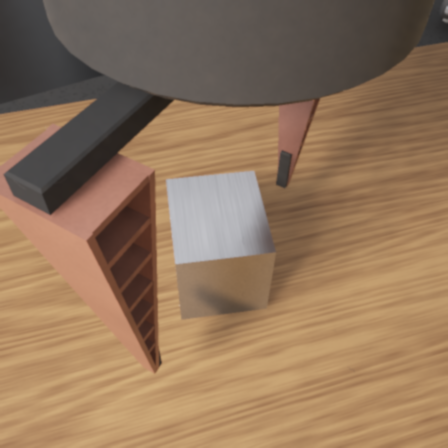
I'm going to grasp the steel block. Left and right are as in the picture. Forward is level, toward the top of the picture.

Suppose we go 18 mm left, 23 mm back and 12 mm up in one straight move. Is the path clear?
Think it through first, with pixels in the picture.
Path of the gripper's tip: [226, 262] to [176, 296]
Height above the table: 24 mm to 36 mm
After 18 mm, a finger hits the steel block at [255, 178].
Answer: No
